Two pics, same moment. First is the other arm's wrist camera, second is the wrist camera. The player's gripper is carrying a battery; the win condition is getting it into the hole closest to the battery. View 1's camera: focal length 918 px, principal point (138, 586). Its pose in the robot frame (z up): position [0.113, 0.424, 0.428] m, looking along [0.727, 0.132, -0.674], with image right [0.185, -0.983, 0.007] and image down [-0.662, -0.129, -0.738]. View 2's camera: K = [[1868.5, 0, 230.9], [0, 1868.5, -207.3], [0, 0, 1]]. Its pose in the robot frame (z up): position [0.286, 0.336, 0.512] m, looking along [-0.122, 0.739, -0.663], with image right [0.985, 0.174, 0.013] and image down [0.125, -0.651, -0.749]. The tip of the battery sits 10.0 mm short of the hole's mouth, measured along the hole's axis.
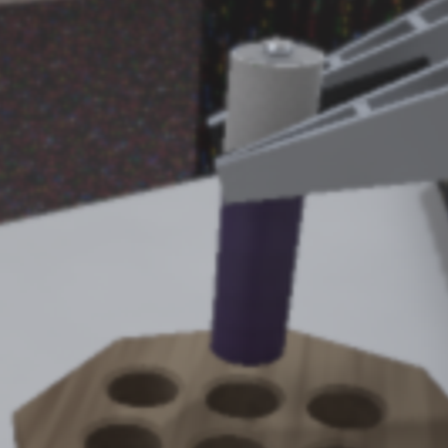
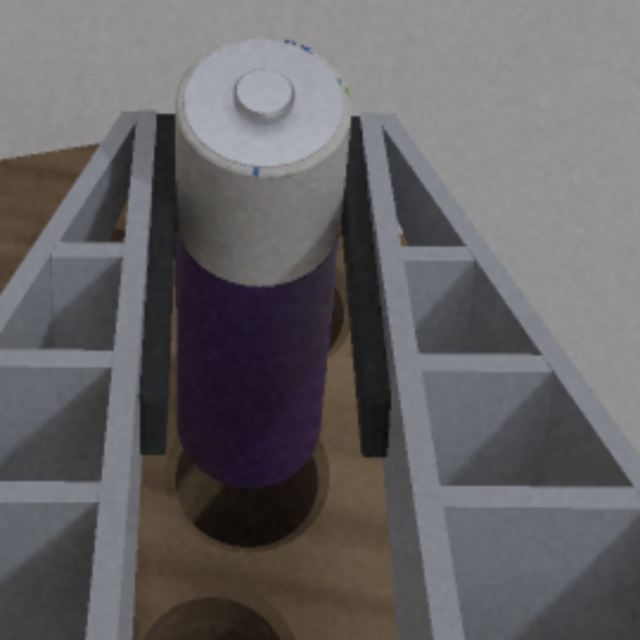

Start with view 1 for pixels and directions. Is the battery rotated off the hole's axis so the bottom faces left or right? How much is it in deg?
0 deg

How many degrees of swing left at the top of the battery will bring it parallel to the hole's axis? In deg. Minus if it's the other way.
0

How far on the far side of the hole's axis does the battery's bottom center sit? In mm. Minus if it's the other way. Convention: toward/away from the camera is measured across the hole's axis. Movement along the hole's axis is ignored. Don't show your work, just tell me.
0.0

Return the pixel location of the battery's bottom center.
(246, 349)

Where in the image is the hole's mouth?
(242, 395)

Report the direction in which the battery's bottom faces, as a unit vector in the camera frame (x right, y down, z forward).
[-0.02, 0.74, 0.67]

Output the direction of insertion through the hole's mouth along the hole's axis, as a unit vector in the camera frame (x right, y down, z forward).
[-0.01, 0.74, 0.67]

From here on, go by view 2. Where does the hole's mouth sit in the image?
(247, 472)

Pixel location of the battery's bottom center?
(248, 421)

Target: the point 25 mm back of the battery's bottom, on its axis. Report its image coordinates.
(255, 277)

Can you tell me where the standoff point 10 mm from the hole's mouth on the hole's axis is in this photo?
(249, 421)

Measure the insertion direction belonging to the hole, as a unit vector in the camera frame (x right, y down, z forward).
[-0.01, 0.75, 0.66]

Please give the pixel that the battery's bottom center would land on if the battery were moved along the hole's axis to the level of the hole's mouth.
(246, 472)

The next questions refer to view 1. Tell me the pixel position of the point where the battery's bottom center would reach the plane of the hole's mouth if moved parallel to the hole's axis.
(242, 395)

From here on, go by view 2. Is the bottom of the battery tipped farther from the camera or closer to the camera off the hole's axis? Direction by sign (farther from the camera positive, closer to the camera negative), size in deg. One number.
0
